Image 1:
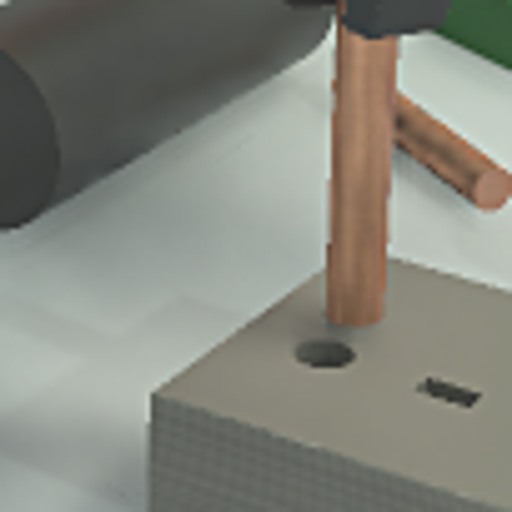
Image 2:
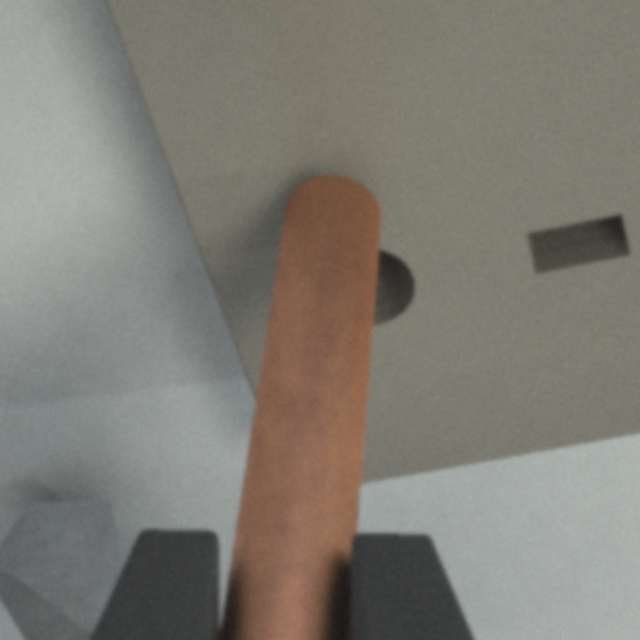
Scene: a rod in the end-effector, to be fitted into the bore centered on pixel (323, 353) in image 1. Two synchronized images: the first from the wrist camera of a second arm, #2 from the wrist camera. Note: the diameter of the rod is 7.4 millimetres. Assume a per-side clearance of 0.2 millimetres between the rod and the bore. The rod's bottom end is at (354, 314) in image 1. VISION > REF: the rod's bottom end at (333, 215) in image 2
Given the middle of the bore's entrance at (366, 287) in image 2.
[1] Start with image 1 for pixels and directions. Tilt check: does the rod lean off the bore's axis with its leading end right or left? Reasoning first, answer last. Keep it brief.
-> Leading end at (354, 314)
30 mm back along its center line: (365, 82)
If it were straight, that would be at (374, 85)
The difference has a component of 9.5 px left
At about 8.48 px/mm, that's 9.5 / 8.48 = 1.1 mm
Its back end leans asin(1.1 / 30) = 2° that way, so its leading end points right
So: right
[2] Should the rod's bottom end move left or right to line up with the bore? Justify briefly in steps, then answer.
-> Leading end at (354, 314), bore at (323, 353)
Gap along the axis ≈ 1.8 mm
Pushed straight in, it lands at (353, 327)
Its miss has a component of 27.1 px right
Scale that way ≈ 8.02 px/mm
Offset = 27.1 / 8.02 = 3.4 mm
So: left
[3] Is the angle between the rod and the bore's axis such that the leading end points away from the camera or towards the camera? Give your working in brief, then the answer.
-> If it were straight, the rod would be seen about 64° from end-on
It's seen about 66° from end-on
Its back end leans 66 - 64 = 2° away from the camera, so its leading end points towards the camera
So: towards
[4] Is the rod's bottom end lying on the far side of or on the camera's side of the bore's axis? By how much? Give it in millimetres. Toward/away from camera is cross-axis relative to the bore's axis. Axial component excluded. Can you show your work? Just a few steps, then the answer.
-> Image 1: leading end at (354, 314), bore at (323, 353)
Image 2: leading end at (333, 215), bore at (366, 287)
Let g be the gap along the axis, d the offset away from image 1's camera, and s the offset to the right in image 1
s ≈ 3.4 mm
In image 1 it looks 5.2 mm out along the axis: 0.89 g + 0.46 d = 5.2
In image 2 it looks -5.5 mm out along the axis: 0.6 g - 0.61 d - 0.52 s = -5.5
Solving: g = 1.8 mm, d = 7.9 mm
So: far side, 7.9 mm
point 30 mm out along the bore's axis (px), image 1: (342, 122)
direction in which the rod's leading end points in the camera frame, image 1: [-0.03, 0.83, 0.56]
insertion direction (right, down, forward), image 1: [-0.07, 0.81, 0.59]
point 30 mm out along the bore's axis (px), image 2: (367, 559)
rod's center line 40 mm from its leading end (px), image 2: (288, 601)
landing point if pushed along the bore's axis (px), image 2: (333, 202)
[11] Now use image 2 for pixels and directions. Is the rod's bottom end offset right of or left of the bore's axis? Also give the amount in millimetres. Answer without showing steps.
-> left, 2.7 mm
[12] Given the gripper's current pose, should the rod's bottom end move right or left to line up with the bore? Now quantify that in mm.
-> right, 2.7 mm
